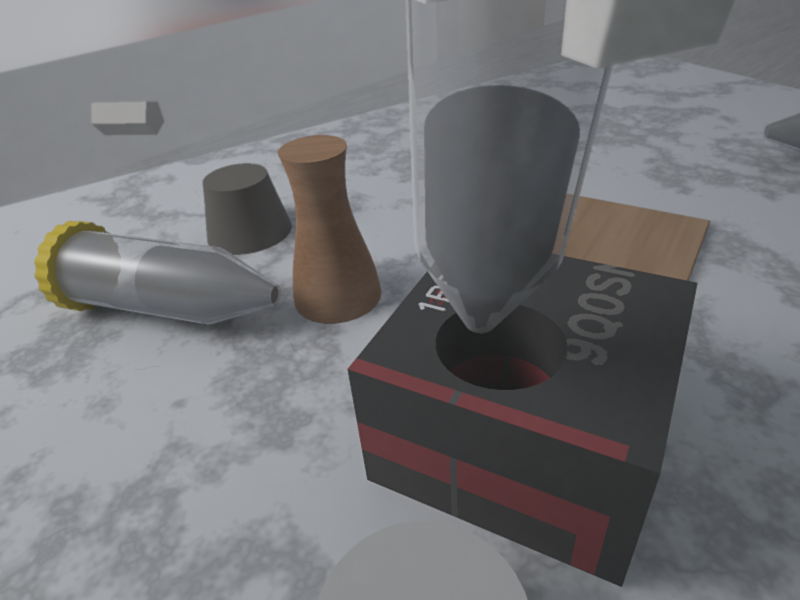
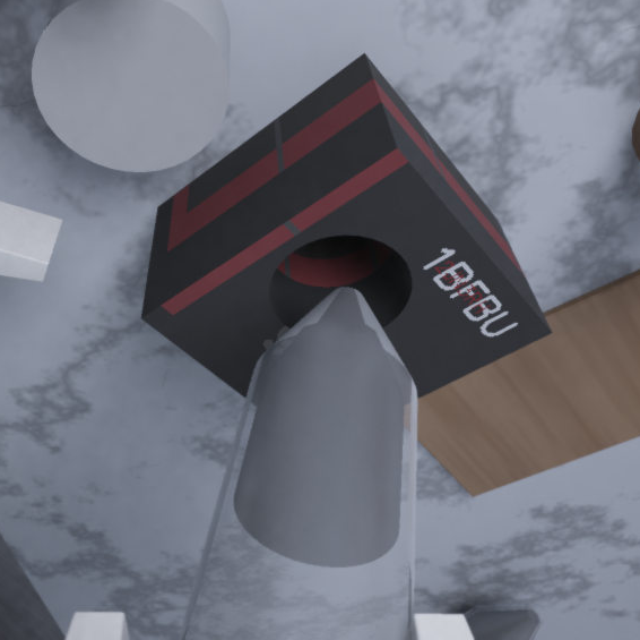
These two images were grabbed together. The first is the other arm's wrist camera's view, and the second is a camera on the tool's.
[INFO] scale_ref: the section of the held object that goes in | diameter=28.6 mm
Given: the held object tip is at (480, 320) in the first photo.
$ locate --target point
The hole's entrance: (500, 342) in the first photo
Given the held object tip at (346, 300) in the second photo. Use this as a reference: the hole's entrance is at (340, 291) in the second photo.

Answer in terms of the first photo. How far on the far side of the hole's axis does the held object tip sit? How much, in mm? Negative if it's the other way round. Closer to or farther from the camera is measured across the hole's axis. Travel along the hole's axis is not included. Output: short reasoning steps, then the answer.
The first photo: leading end at (480, 320), hole at (500, 342)
The second photo: leading end at (346, 300), hole at (340, 291)
Let g be the gap along the axis, d the offset away from the first photo's camera, and s the offset to the right in the first photo
s ≈ -4.8 mm
In the first photo it looks 4.7 mm out along the axis: 0.75 g + 0.66 d + 0.02 s = 4.7
In the second photo it looks 1.0 mm across the axis (right is positive): 0.74 d - 0.67 s = 1.0
Solving: g = 9.0 mm, d = -3.0 mm
So: -3.0

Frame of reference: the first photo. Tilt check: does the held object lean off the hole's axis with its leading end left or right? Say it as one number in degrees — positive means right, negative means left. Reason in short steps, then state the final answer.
Leading end at (480, 320)
50 mm back along its center line: (500, 127)
If it were straight, that would be at (483, 97)
The difference has a component of 18.3 px right
At about 6.12 px/mm, that's 18.3 / 6.12 = 3.0 mm
Its rear end leans asin(3.0 / 50) = 3° that way, so its leading end points left
So: -3

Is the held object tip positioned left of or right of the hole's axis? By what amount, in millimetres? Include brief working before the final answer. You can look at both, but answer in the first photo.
Leading end at (480, 320), hole at (500, 342)
Gap along the axis ≈ 9.0 mm
Pushed straight in, it lands at (479, 350)
Its miss has a component of 20.5 px left
Scale that way ≈ 4.27 px/mm
Offset = 20.5 / 4.27 = 4.8 mm
So: 4.8 mm left

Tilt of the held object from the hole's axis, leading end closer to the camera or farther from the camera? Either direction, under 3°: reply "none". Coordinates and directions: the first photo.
farther
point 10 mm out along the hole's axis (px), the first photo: (501, 309)
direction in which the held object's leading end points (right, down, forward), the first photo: [0.04, 0.64, 0.77]
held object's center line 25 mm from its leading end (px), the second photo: (333, 391)
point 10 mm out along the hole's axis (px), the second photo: (345, 324)
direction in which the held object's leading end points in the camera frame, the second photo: [0.22, -0.55, 0.80]
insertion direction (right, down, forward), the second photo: [0.01, -0.61, 0.79]
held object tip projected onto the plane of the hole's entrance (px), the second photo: (341, 271)
